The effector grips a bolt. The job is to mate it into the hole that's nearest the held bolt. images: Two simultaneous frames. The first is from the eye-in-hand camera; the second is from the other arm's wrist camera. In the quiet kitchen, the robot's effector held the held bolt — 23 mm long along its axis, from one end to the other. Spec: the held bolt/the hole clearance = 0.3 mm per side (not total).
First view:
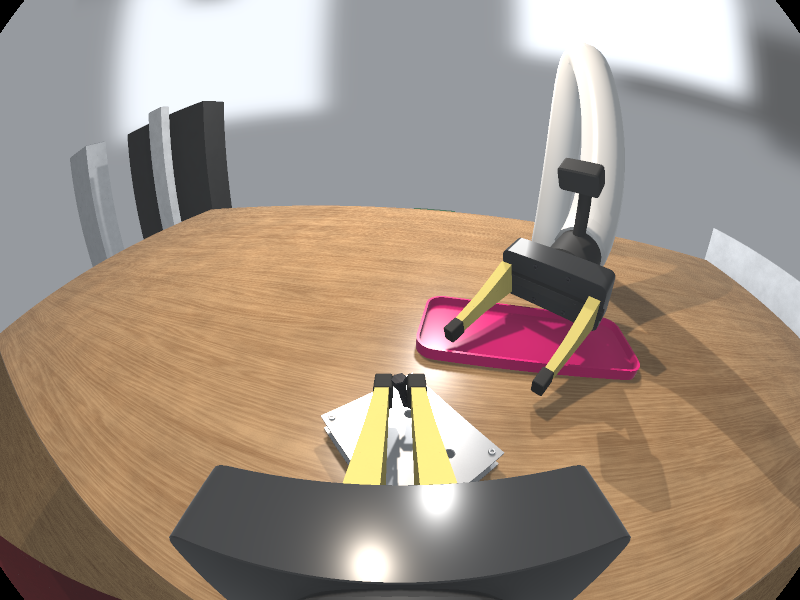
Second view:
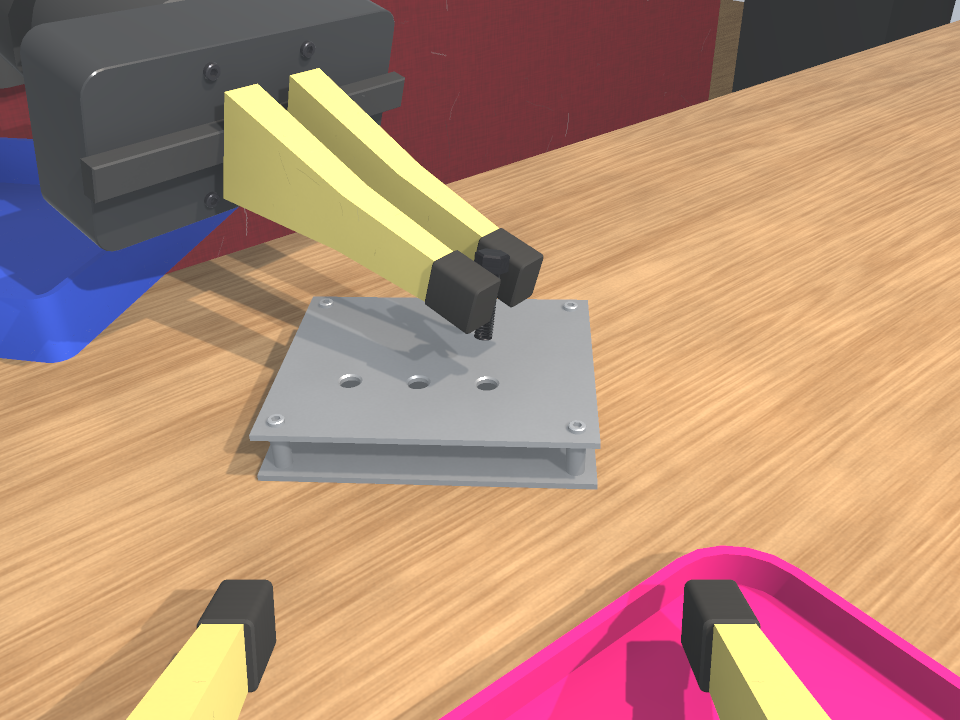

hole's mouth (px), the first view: (409, 413)
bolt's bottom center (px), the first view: (406, 404)
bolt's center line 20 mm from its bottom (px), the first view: (399, 382)
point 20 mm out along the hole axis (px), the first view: (410, 392)
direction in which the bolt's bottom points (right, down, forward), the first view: [0.21, 0.84, 0.51]
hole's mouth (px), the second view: (486, 383)
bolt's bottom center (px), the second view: (483, 337)
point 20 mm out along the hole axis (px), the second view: (485, 318)
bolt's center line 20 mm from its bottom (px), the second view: (491, 264)
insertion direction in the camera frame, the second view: [0.02, 0.84, 0.54]
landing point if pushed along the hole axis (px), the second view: (483, 376)
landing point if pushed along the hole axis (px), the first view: (406, 417)

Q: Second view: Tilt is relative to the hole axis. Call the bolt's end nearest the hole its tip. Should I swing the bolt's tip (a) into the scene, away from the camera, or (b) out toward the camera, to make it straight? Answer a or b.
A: a

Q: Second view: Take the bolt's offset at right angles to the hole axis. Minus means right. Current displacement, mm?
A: 0.8 mm

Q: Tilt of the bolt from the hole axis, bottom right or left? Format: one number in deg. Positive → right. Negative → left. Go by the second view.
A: -7

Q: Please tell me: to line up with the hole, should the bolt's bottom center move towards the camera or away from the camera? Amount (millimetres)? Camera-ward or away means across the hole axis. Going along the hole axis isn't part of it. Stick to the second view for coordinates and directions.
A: towards, 3.3 mm

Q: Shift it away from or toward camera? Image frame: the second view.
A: Toward
